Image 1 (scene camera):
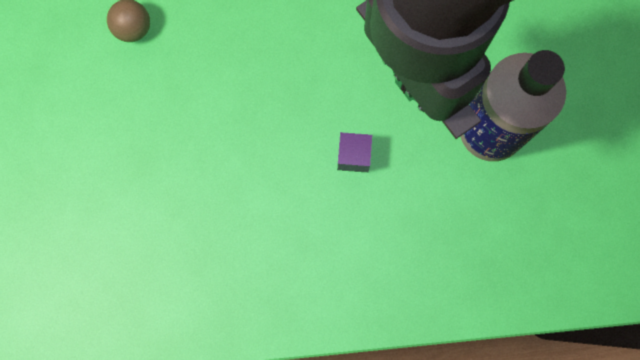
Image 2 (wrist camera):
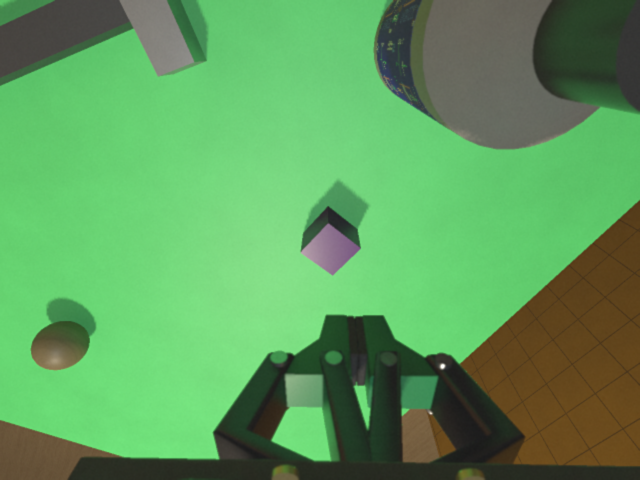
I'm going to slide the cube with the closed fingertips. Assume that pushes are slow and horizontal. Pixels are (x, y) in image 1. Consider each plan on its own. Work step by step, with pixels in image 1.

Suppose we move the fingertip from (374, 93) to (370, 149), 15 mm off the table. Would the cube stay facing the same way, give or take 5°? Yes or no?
Center of mass: (354, 152)
Looking along the push, its line passes 15 mm left of the center of mass.
Pushing on the left turns it clockwise.
Answer: No

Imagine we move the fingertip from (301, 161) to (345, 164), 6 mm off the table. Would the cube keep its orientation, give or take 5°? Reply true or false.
Center of mass: (354, 152)
Looking along the push, its line passes 10 mm right of the center of mass.
Pushing on the right turns it counterclockwise.
Answer: false

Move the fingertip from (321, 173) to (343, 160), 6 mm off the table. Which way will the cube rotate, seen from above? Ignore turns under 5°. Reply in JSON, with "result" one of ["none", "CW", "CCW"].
Center of mass: (354, 152)
The line of the push goes through the center of mass.
The fingertip meets that side 35° from head-on, so it slides along it, and the force ends up right of the center of mass.
That turns it counterclockwise.
Answer: {"result": "CCW"}
